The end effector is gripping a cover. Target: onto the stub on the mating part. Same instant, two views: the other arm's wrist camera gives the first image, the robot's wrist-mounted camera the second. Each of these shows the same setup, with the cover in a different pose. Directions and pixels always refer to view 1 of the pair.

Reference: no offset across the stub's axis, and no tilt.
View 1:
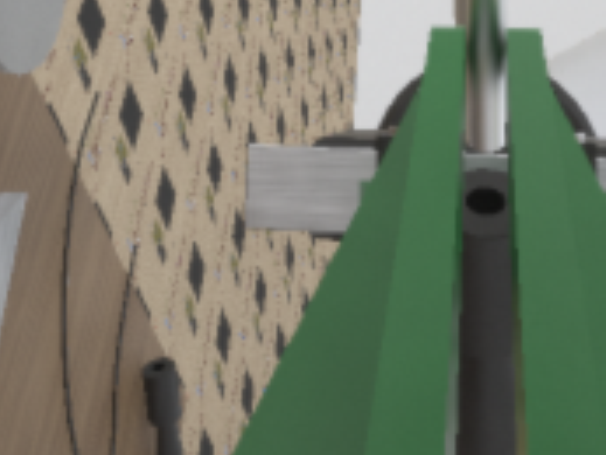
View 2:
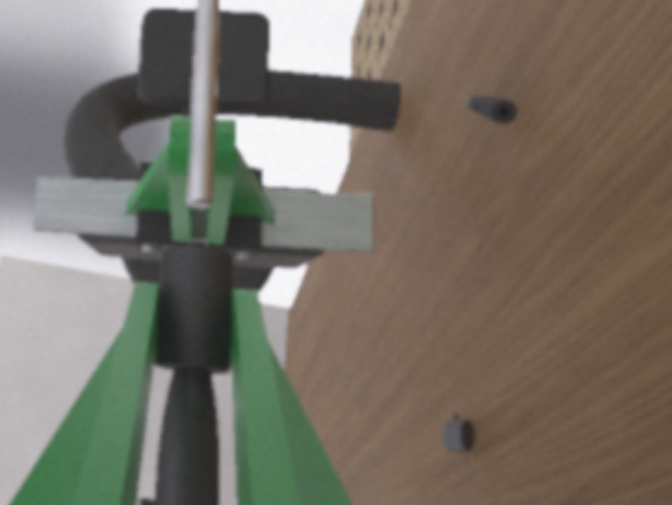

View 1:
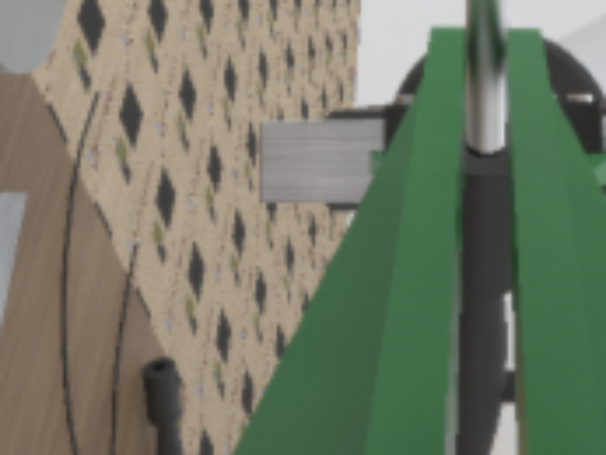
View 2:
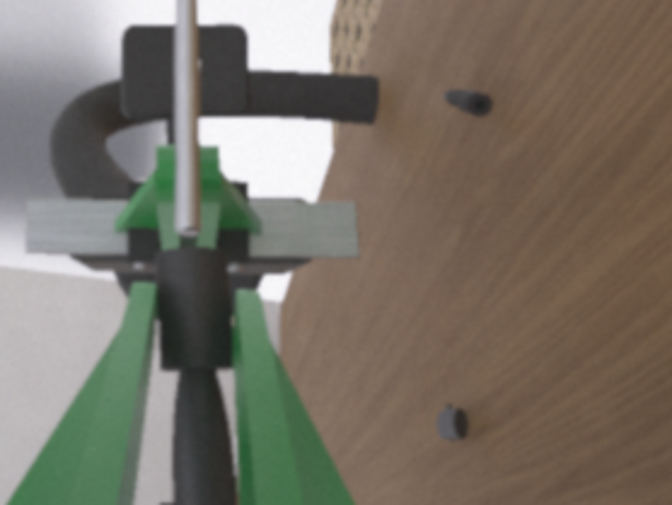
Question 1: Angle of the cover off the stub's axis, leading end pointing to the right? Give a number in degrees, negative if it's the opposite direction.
3
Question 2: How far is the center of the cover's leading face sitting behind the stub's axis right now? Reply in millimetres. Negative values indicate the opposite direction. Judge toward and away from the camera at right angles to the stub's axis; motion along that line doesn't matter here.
7.1
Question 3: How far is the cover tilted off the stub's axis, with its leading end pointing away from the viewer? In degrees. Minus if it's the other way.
1

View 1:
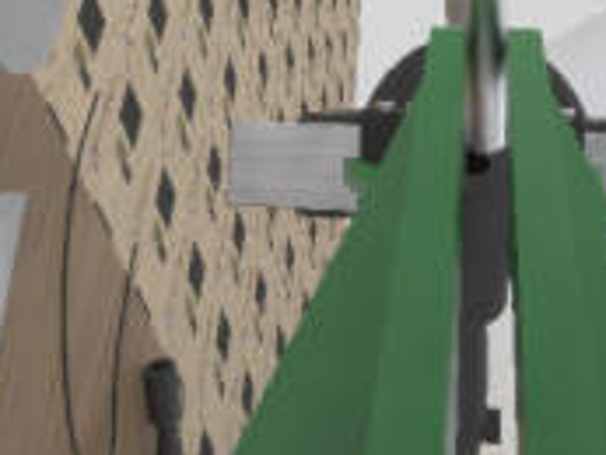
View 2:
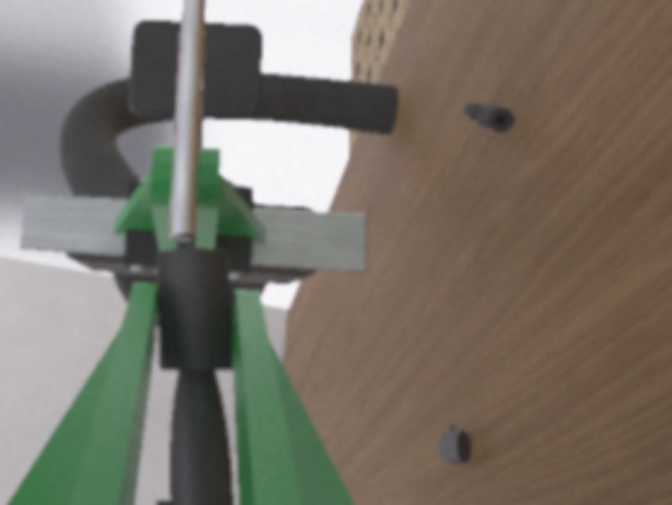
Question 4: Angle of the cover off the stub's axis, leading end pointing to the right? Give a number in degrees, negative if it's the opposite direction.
5
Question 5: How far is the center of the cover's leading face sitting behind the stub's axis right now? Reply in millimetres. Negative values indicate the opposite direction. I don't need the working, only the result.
-1.0
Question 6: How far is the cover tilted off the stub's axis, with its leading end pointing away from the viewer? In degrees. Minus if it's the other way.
4

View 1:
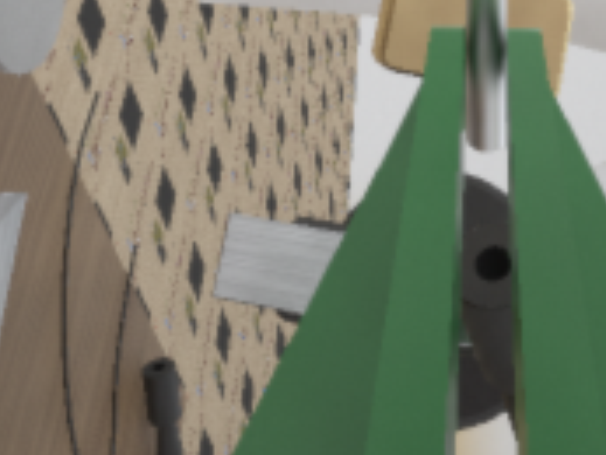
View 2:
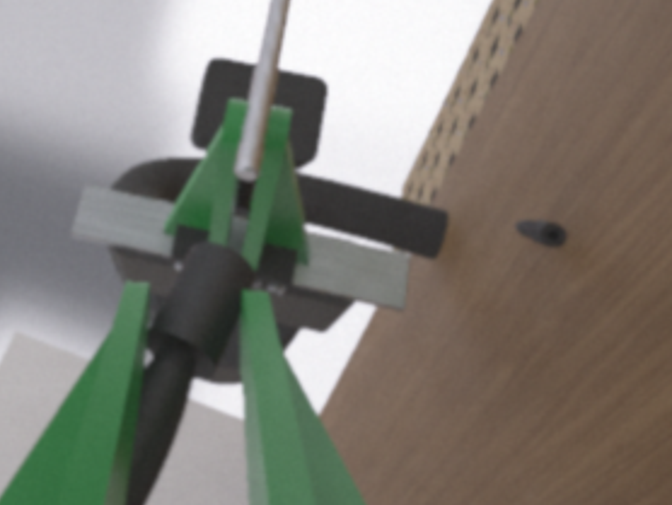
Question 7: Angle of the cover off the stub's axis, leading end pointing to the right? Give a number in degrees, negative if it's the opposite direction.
-12
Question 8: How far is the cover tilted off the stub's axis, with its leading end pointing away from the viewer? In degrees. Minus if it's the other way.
-12
